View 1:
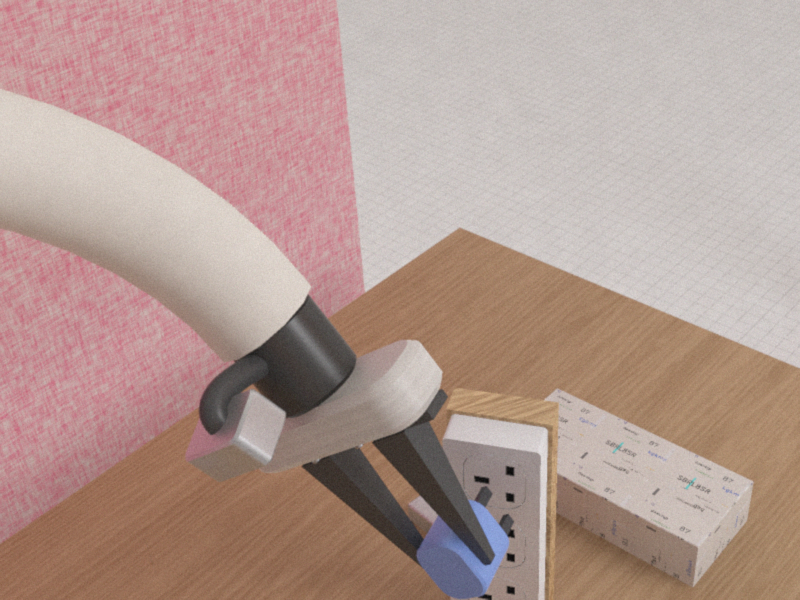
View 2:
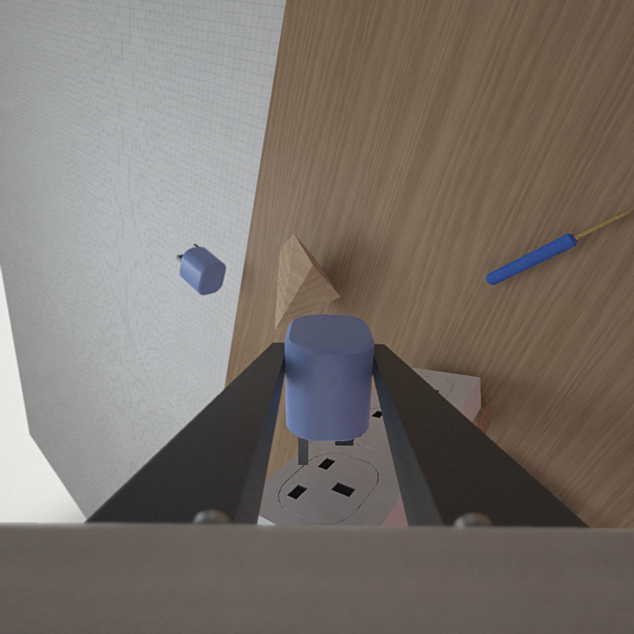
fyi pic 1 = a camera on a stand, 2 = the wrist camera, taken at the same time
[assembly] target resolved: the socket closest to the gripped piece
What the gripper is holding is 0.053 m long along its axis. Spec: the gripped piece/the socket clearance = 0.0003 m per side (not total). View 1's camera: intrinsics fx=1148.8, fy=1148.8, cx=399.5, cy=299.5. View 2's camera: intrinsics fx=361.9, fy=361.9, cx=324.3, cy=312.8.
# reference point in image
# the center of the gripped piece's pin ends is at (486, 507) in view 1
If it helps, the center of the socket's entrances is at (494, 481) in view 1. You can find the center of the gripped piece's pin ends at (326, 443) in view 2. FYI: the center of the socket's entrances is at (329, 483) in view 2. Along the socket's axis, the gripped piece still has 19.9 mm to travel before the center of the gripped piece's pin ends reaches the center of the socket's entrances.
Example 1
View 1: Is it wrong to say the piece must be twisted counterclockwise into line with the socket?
Yes

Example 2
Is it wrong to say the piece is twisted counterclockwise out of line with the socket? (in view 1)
No

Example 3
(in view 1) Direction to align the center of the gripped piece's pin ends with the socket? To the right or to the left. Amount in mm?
right, 0.2 mm

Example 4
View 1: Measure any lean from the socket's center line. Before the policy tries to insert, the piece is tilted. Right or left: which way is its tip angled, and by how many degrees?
Right, 8 degrees

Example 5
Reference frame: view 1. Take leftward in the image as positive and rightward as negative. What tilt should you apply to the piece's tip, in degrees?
8°

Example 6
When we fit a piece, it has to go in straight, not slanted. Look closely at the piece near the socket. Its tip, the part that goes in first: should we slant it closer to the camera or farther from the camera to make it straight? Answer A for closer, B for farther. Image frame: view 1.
B
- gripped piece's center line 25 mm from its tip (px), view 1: (469, 537)
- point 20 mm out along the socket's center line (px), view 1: (486, 506)
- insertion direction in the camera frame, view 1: [0.28, -0.58, 0.76]
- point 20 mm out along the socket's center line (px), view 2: (324, 443)
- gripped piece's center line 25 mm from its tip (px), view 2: (327, 392)
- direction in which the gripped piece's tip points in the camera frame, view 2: [-0.02, 0.95, 0.30]
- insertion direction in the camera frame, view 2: [0.11, 0.97, 0.22]
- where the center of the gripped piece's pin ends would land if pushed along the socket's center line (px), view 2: (331, 482)
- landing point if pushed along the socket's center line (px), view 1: (493, 482)

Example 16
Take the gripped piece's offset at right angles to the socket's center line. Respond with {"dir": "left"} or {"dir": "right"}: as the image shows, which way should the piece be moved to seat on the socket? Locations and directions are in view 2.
{"dir": "left"}

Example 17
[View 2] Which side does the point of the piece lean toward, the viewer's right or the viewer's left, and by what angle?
The viewer's left, 7°

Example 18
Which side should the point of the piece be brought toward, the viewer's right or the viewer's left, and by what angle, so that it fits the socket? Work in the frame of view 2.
The viewer's right, 7°
